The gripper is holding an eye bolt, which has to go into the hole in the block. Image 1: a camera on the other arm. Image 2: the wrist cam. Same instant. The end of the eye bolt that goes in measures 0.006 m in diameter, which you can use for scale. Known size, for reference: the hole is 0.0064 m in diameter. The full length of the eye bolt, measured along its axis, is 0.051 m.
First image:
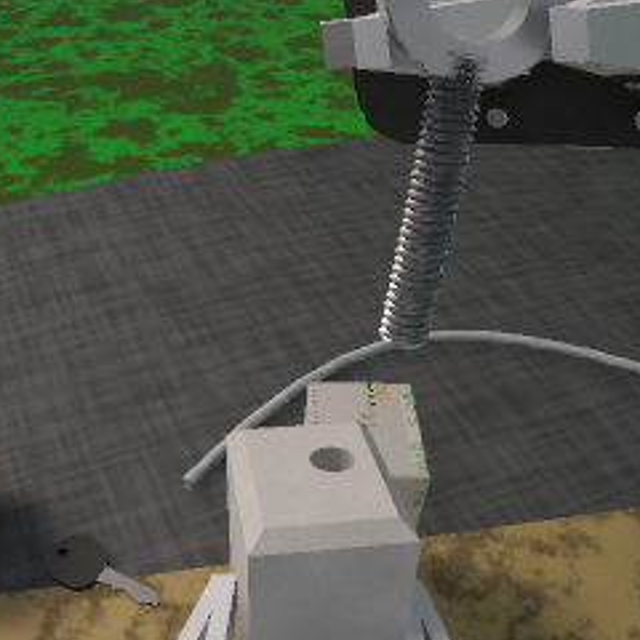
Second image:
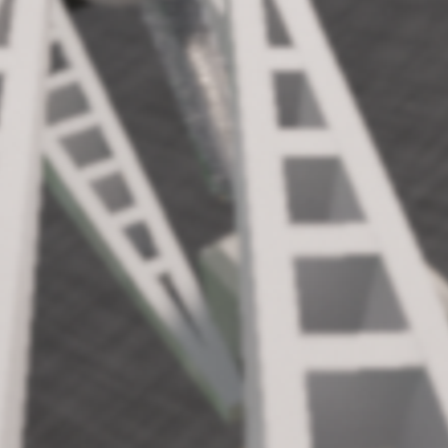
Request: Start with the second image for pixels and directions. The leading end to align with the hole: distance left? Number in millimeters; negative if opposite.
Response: -9

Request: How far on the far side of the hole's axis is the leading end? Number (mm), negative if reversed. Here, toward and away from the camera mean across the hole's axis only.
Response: +2

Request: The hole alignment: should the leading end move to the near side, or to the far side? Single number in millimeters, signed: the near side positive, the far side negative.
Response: +2

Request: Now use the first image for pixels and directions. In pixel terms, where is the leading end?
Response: [403, 338]

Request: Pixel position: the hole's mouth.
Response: [332, 459]

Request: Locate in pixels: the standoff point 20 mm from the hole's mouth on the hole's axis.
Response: [338, 324]

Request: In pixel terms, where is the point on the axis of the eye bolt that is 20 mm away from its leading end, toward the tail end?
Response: [437, 179]

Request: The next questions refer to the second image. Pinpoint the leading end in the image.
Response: [235, 181]

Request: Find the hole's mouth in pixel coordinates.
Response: [322, 292]

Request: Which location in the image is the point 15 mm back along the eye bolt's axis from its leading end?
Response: [203, 93]

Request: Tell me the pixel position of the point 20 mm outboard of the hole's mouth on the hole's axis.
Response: [315, 191]

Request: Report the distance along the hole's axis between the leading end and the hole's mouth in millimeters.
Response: 21 mm

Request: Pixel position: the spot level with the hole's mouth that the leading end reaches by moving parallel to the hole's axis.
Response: [249, 285]

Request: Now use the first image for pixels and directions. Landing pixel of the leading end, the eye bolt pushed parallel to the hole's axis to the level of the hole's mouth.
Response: [390, 482]

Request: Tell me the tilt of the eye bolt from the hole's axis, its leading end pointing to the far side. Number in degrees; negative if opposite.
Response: +3

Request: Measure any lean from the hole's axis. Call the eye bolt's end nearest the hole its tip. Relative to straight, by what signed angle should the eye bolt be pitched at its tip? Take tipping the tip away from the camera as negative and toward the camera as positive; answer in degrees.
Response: +3°

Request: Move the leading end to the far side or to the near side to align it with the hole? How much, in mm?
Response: 5 mm to the far side

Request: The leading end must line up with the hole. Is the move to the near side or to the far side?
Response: far side
